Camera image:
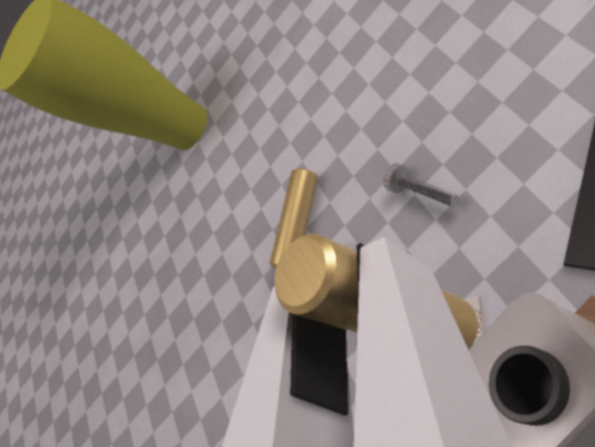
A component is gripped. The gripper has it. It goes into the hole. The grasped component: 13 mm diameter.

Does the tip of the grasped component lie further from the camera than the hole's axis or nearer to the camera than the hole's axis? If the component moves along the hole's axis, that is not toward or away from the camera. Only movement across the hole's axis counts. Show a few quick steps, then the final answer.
Tip at [452, 328], hole at [523, 383]
Gap along the axis ≈ 28.9 mm
Pushed straight in, it lands at [513, 351]
Its miss has a component of 17.8 px further from the camera
Scale that way ≈ 4.08 px/mm
Offset = 17.8 / 4.08 = 4.4 mm
So: further

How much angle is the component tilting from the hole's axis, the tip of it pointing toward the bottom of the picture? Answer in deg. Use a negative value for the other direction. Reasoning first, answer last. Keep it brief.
Tip at [452, 328]
30 mm back along its center line: [364, 295]
If it were straight, that would be at [364, 295]
The difference has a component of 0.0 px toward the top of the picture
At about 5.75 px/mm, that's 0.0 / 5.75 = 0.0 mm
Its rear end leans asin(0.0 / 30) = 0° that way
So: 0

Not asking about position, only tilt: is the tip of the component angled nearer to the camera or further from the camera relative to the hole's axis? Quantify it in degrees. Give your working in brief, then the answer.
Tip at [452, 328]
30 mm back along its center line: [364, 295]
If it were straight, that would be at [364, 295]
The difference has a component of 0.0 px nearer to the camera
At about 4.41 px/mm, that's 0.0 / 4.41 = 0.0 mm
Its rear end leans asin(0.0 / 30) = 0° that way
So: 0°
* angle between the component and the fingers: 82°
